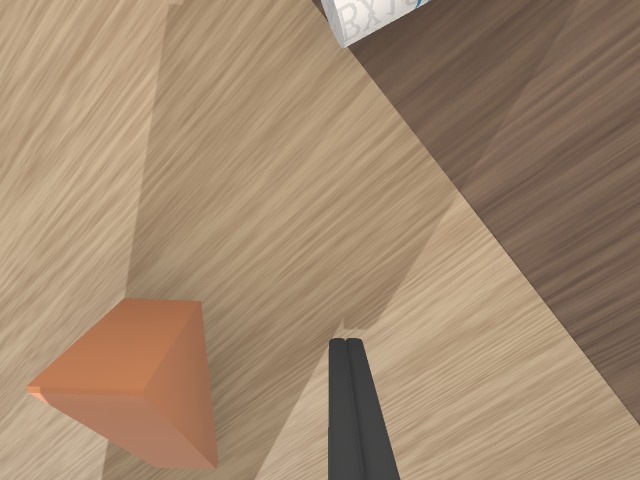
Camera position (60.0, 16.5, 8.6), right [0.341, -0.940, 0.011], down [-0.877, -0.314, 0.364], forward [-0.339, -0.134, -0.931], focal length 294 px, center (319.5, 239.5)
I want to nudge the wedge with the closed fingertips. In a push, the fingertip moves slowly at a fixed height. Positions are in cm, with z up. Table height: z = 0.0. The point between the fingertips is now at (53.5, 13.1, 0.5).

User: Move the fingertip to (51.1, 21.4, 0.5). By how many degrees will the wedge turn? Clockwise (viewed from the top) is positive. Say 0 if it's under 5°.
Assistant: -50
